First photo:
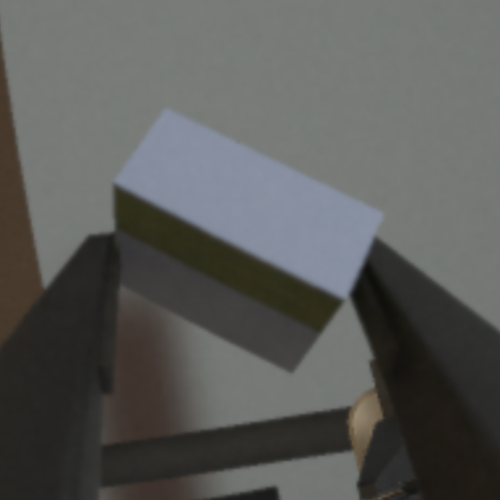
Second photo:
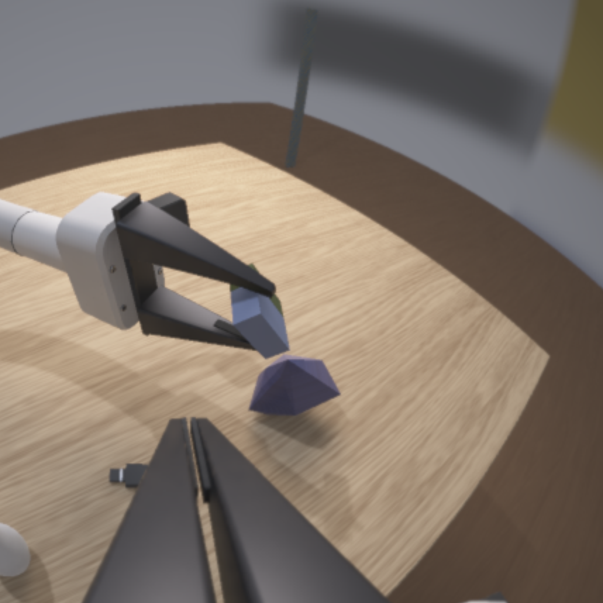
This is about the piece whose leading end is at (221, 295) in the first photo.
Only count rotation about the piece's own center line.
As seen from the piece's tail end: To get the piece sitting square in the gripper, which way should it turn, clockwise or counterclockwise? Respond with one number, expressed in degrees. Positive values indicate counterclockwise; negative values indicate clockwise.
30

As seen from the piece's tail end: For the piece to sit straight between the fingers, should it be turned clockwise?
no

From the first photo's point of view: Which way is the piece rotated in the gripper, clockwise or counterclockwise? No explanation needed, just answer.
clockwise
